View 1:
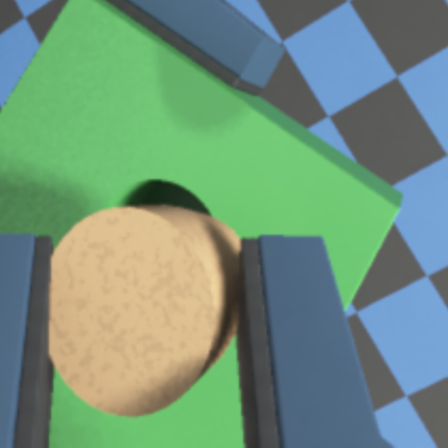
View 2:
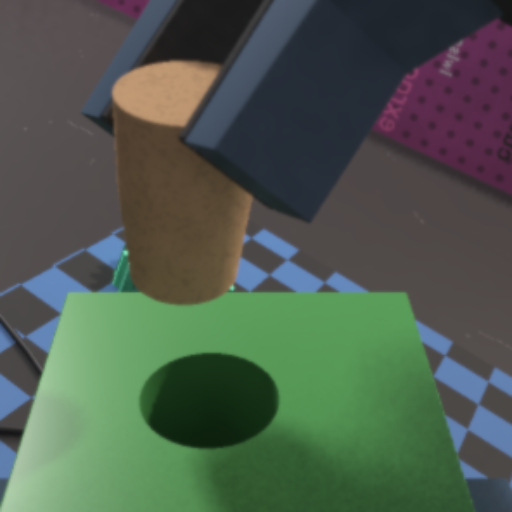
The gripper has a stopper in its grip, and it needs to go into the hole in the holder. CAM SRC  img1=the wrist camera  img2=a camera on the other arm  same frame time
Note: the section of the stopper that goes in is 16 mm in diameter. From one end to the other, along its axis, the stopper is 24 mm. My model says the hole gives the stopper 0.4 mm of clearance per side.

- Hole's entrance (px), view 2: [209, 397]
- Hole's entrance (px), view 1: [156, 253]
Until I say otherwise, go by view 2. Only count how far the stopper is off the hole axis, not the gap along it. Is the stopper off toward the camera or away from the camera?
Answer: away from the camera
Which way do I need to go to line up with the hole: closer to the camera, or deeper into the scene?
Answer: Closer to the camera.
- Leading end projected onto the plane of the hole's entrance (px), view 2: [185, 360]
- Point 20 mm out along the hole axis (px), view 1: [116, 273]
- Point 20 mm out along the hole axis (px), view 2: [207, 249]
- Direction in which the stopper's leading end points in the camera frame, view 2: [-0.04, 0.93, 0.37]
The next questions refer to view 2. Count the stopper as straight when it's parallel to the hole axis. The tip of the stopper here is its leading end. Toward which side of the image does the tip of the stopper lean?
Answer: Left
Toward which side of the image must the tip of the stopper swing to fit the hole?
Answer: Right
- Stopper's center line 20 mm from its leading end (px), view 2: [187, 125]
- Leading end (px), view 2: [183, 270]
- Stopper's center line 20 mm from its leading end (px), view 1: [139, 302]
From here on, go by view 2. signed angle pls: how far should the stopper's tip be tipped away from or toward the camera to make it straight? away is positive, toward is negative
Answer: -5°
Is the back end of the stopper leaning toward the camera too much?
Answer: Yes
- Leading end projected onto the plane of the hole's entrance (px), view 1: [215, 263]
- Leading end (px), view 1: [195, 277]
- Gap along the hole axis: 13.0 mm
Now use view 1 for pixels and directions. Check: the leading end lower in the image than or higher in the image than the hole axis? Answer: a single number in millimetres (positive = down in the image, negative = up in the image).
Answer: 1.0
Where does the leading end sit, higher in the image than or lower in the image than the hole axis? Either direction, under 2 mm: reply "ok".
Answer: ok
